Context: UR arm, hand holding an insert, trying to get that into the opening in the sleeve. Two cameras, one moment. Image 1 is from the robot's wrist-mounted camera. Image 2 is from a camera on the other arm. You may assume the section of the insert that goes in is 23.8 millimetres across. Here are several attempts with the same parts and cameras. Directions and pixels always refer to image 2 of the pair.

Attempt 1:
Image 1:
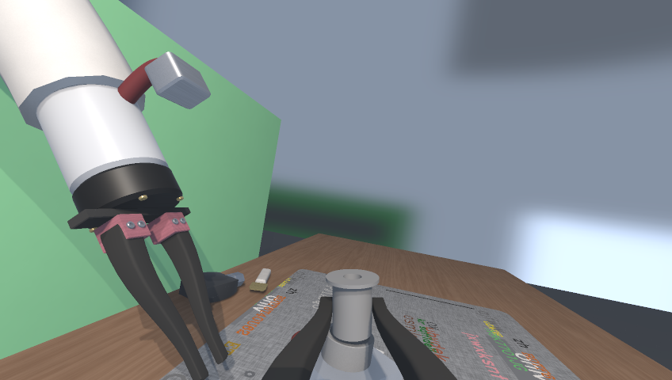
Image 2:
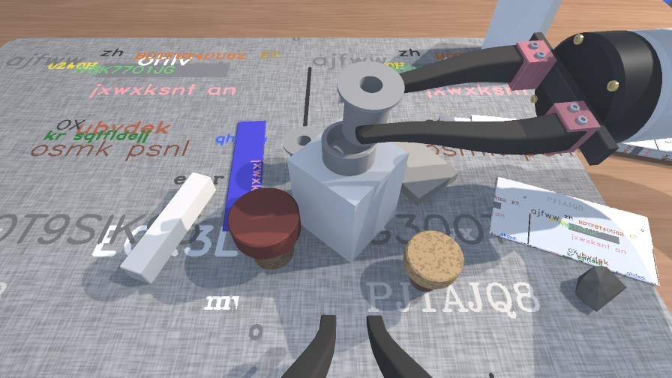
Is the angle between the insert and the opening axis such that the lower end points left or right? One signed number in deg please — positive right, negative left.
-3.1

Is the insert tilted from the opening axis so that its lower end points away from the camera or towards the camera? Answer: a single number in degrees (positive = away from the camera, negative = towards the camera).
8.6

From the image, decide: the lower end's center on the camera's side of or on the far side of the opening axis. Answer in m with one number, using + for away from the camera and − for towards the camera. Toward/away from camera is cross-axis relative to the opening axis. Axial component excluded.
0.0021

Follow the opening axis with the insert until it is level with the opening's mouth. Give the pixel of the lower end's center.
[362, 136]

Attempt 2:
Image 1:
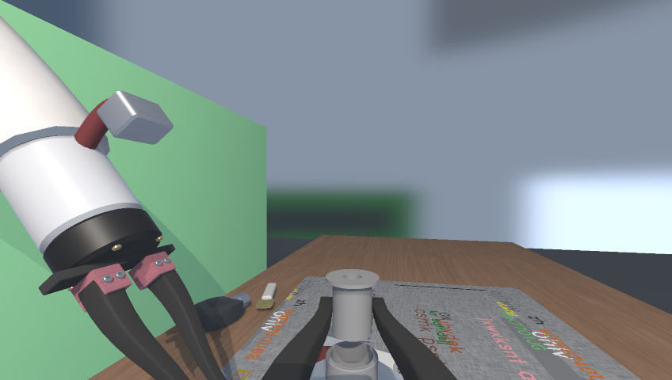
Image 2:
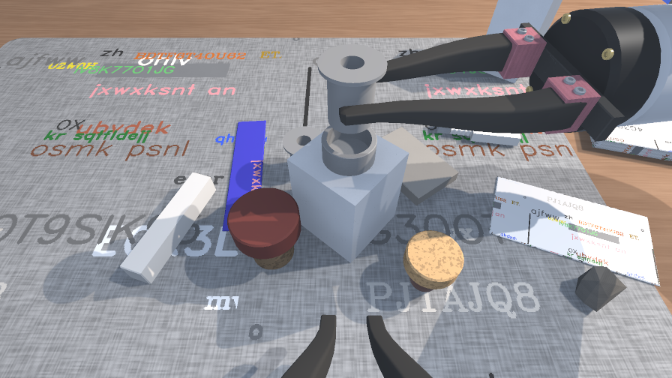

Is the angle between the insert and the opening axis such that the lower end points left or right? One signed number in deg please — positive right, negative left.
0.0

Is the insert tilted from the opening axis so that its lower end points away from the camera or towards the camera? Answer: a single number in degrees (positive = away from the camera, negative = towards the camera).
0.0

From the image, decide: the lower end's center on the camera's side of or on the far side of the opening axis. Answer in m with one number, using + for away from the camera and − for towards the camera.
0.0000

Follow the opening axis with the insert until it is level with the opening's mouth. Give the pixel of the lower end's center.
[349, 138]

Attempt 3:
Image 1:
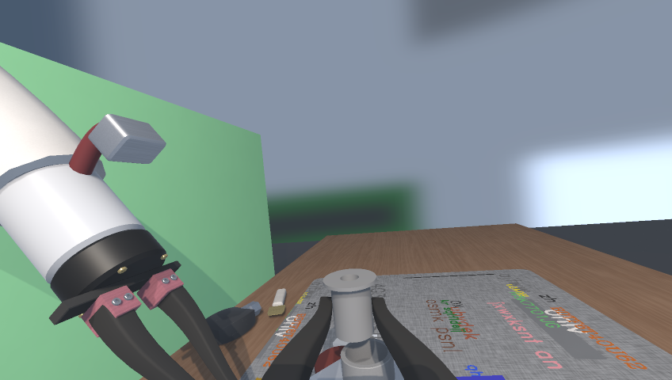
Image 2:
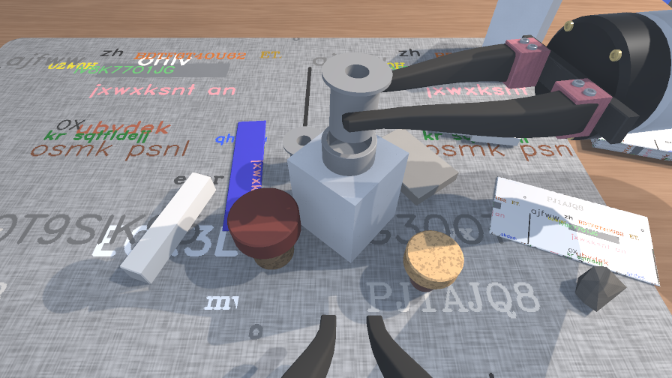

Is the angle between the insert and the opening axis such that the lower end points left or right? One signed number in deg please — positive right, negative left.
-2.3

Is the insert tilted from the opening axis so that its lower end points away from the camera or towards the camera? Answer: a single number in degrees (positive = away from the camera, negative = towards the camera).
-0.7

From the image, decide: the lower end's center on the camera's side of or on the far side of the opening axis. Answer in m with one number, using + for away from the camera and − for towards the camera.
-0.0058

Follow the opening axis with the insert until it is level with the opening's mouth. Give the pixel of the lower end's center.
[350, 145]

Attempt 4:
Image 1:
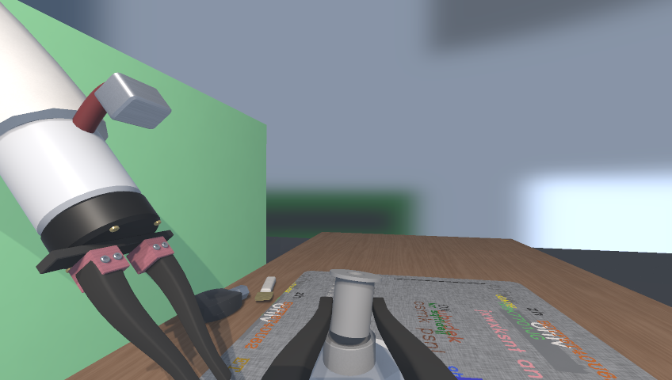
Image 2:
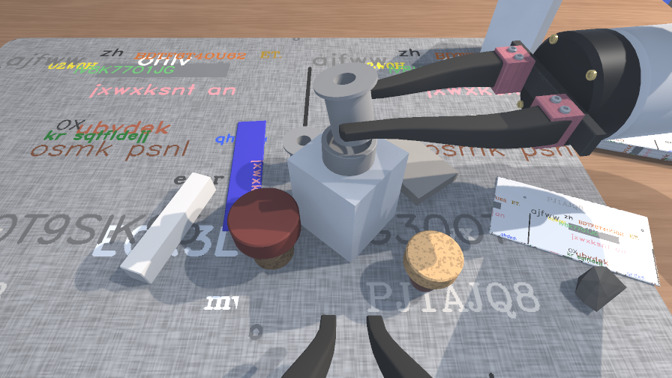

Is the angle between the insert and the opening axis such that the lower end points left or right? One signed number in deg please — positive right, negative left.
10.3

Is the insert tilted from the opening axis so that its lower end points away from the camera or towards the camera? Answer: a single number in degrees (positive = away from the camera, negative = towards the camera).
-4.7

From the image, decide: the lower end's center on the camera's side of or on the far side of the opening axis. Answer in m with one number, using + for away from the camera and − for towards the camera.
0.0004

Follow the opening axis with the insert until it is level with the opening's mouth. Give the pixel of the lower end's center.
[353, 137]

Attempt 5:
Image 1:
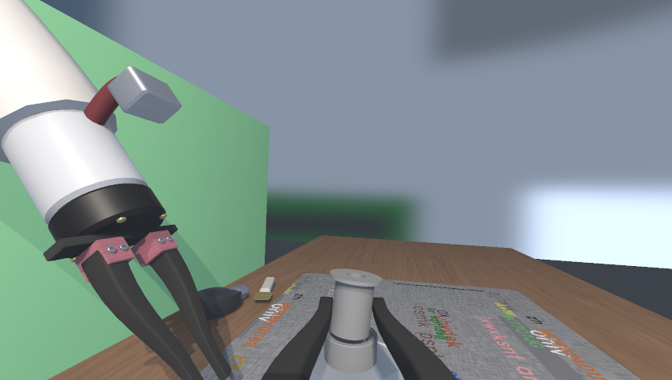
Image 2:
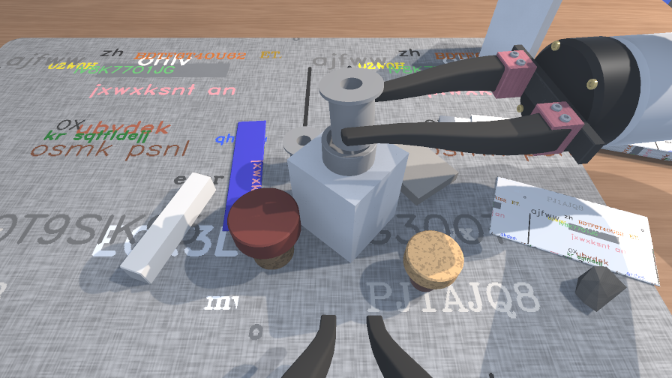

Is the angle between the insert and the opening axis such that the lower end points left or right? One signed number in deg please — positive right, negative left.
4.0

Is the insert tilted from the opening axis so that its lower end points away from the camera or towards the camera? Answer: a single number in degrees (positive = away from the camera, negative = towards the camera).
-4.5

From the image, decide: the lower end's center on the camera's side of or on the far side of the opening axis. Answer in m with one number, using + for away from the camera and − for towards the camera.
-0.0011

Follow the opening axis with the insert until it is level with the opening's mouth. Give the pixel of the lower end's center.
[352, 139]
